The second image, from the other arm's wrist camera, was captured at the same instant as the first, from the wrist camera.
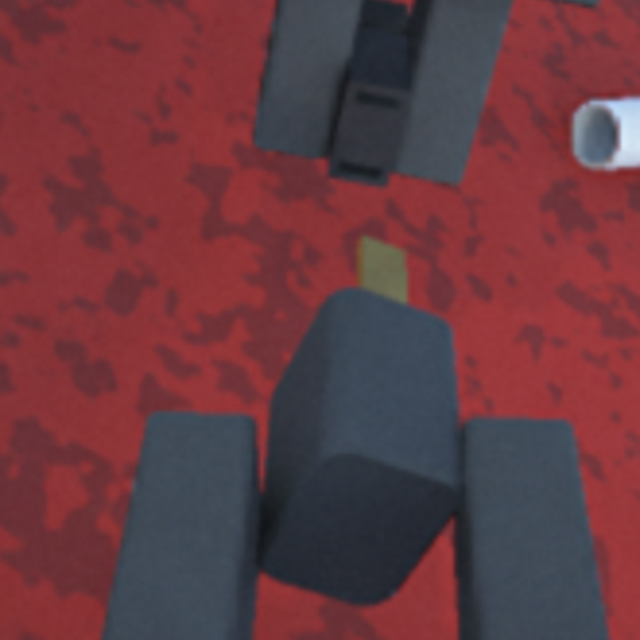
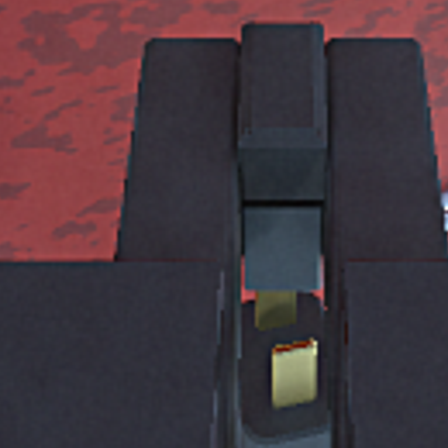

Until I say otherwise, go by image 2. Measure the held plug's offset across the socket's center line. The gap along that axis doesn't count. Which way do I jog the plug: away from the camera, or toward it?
toward
